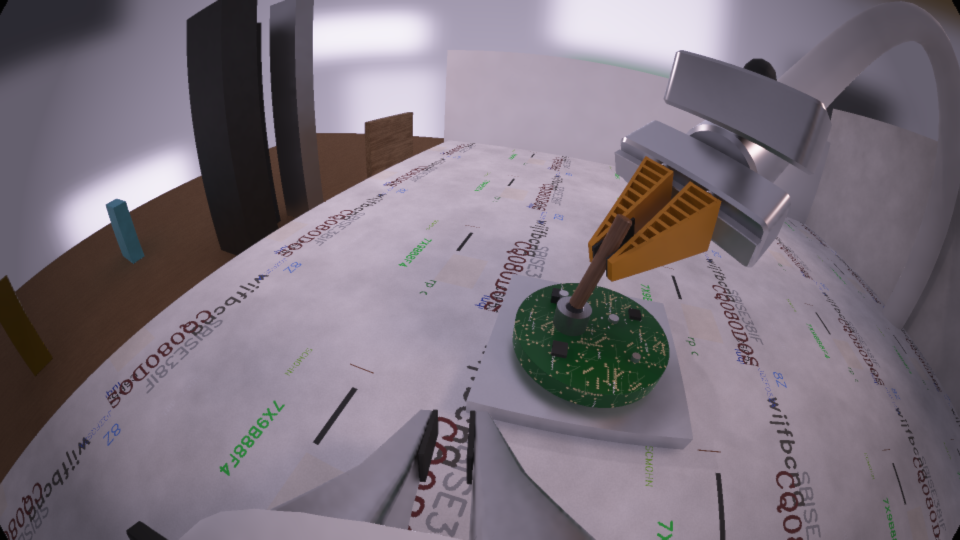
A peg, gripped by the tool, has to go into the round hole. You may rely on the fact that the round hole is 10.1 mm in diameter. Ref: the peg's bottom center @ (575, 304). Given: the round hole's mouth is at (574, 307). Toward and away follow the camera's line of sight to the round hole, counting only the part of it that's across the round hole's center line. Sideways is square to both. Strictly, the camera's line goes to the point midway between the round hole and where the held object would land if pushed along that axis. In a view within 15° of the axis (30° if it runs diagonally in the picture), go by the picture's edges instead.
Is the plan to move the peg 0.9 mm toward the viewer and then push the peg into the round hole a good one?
Not yet. That move goes the wrong way. Tilt the peg's tail end 14° to the left and 7° toward the viewer, pivoting on its bottom. Move the peg 0.9 mm away from the viewer. Then slide it straight in.
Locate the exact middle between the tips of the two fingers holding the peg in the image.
(600, 262)
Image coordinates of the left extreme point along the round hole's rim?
(566, 304)
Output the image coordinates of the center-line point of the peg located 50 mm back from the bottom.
(619, 227)
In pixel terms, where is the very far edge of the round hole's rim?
(576, 302)
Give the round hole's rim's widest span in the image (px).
18 px
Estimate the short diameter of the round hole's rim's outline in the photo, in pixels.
11 px
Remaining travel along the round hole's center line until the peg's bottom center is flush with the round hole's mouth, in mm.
2.4 mm
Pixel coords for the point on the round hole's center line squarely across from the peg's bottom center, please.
(575, 303)
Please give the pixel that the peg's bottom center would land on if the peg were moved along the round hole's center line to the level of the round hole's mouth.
(574, 308)
